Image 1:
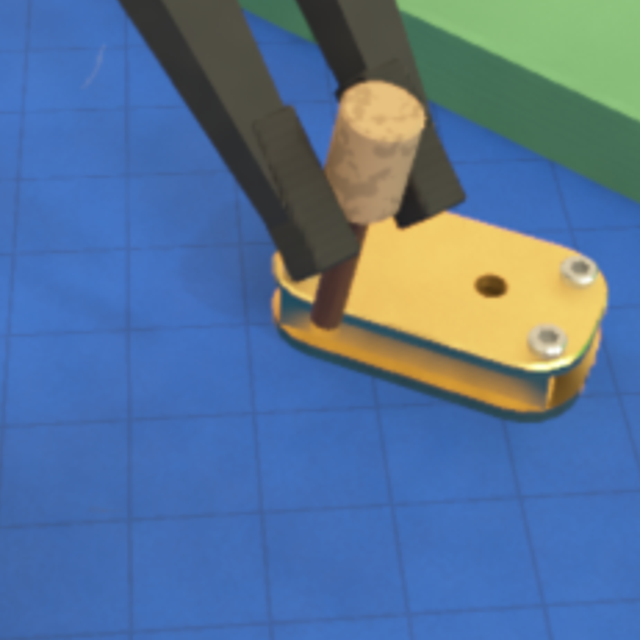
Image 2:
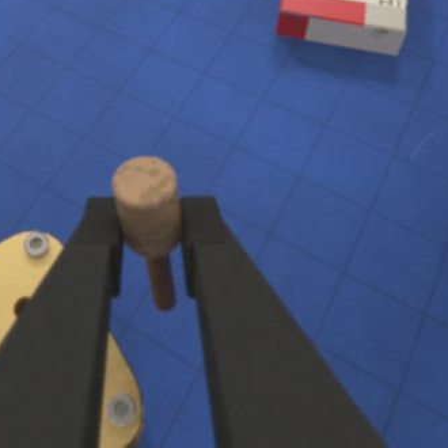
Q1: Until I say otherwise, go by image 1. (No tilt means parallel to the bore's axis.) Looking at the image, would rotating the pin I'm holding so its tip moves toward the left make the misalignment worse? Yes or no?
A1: Yes
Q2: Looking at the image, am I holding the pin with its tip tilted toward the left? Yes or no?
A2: Yes
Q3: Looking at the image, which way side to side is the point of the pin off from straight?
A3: Left
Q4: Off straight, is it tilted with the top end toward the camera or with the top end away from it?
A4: Top toward
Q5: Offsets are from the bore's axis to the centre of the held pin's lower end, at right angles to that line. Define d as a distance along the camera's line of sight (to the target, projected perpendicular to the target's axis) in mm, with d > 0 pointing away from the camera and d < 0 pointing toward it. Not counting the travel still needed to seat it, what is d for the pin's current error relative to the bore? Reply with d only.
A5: -18.6
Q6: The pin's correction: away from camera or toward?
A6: Away from the camera.
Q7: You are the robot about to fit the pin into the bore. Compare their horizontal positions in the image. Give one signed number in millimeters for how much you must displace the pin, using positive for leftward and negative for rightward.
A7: -22.9 mm
